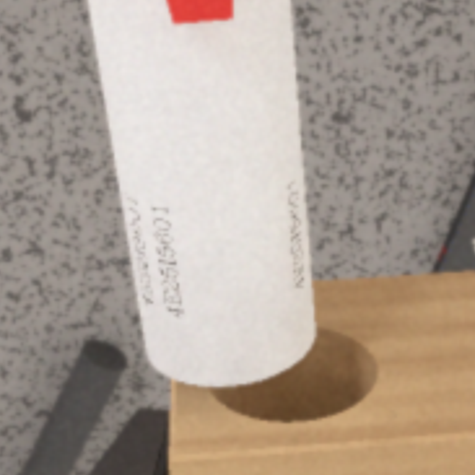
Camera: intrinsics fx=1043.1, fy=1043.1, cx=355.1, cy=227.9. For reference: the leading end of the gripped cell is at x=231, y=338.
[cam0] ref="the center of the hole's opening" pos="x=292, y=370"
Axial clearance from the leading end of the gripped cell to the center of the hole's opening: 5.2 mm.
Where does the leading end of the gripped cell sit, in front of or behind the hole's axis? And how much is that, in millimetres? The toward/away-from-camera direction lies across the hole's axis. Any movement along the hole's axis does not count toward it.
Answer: 0 mm
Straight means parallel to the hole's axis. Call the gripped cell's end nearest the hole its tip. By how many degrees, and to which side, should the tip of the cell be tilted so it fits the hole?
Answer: 3° to the left
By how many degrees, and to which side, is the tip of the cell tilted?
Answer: 3° to the right
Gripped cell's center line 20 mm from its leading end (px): x=214, y=194
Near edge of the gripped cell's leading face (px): x=231, y=388
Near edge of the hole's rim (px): x=296, y=422
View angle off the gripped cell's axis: 57°
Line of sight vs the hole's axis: 56°
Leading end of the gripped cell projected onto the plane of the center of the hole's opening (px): x=233, y=374
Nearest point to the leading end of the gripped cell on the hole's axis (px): x=291, y=335
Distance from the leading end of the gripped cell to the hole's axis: 7 mm
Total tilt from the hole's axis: 3°
